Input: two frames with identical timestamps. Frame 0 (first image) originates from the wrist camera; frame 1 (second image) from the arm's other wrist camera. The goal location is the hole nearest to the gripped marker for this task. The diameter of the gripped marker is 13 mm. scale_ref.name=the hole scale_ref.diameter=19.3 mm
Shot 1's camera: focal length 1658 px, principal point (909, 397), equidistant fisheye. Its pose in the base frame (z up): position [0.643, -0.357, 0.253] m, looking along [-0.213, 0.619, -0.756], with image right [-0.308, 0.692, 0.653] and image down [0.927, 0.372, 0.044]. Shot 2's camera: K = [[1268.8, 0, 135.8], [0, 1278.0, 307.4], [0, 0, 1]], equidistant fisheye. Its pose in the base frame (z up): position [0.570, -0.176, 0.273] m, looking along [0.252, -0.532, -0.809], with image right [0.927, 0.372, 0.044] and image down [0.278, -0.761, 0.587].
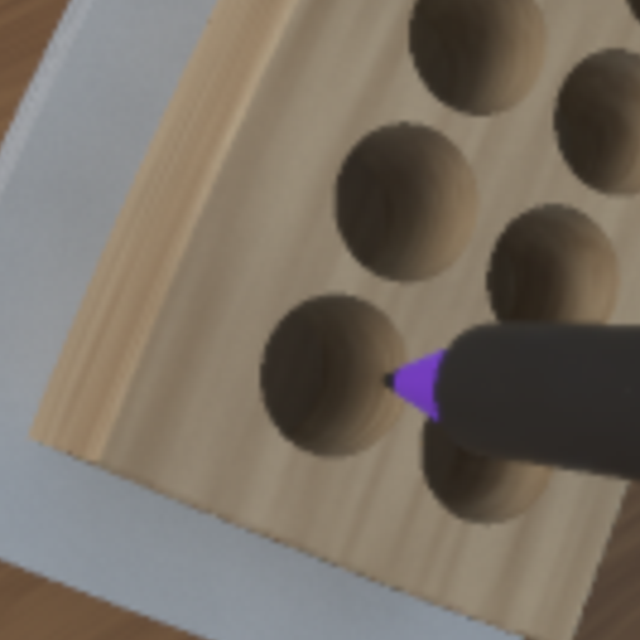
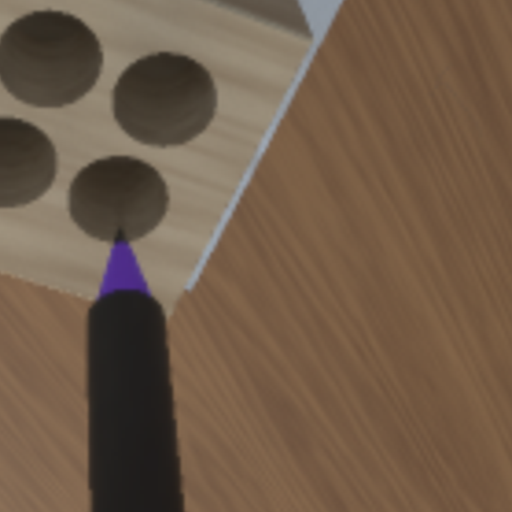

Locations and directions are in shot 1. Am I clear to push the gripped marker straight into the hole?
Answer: Yes. It's lined up and straight, so slide it straight in.
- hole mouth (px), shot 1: (336, 376)
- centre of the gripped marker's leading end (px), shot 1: (387, 380)
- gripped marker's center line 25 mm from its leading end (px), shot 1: (484, 388)
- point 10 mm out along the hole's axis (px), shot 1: (367, 378)
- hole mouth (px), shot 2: (118, 200)
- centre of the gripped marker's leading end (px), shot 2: (120, 231)
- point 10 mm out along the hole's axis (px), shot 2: (119, 228)
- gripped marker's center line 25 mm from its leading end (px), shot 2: (125, 313)
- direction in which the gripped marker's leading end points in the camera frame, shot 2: [-0.04, -0.59, 0.81]
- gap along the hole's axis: 12.9 mm
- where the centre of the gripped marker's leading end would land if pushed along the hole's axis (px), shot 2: (118, 194)
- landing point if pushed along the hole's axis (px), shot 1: (345, 376)
